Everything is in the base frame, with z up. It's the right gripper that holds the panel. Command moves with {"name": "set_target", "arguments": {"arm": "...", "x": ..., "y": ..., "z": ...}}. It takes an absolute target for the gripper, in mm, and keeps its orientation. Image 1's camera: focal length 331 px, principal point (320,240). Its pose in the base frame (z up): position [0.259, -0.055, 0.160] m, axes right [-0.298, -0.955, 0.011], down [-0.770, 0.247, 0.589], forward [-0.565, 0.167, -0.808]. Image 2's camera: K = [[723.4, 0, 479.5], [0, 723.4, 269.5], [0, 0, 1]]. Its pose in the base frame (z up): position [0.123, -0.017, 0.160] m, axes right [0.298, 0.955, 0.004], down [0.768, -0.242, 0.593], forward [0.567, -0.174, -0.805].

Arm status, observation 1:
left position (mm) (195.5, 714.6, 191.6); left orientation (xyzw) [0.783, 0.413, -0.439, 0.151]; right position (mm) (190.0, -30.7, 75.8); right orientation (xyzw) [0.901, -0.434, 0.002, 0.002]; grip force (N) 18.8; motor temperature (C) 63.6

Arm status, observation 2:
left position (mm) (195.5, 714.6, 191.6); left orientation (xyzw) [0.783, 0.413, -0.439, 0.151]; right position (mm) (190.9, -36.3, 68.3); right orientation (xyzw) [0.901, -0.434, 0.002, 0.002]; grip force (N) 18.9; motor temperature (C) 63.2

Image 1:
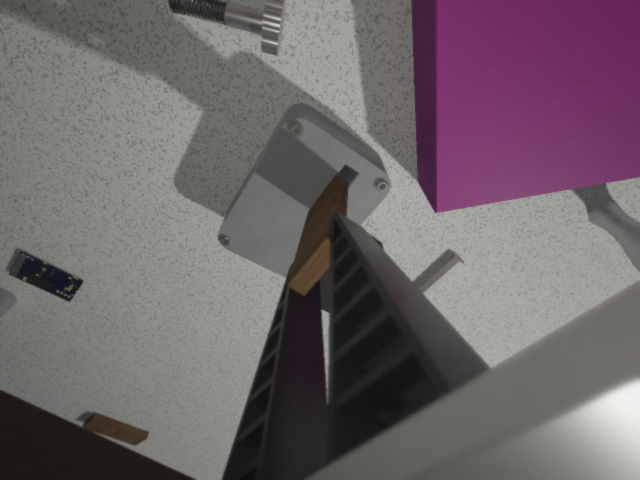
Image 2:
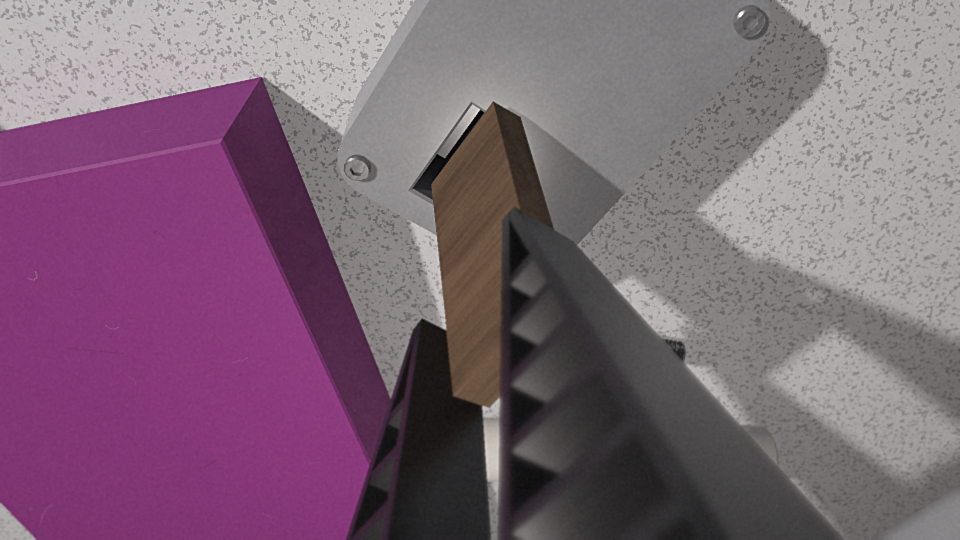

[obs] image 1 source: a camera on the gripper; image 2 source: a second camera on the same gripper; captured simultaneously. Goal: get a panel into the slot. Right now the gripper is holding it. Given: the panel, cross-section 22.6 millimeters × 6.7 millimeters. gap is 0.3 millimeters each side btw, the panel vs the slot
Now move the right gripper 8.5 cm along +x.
{"name": "set_target", "arguments": {"arm": "right", "x": 275.9, "y": -36.3, "z": 68.3}}
